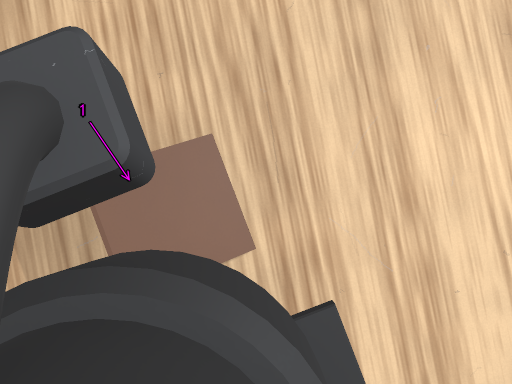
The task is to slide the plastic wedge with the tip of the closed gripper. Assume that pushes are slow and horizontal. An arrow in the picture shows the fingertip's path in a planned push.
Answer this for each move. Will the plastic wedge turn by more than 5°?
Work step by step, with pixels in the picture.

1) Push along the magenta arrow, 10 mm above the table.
Center of mass: (157, 219)
Path: (90, 122) to (129, 179)
The line of the push goes through the center of mass.
That leaves almost no lever to turn it.
Answer: No
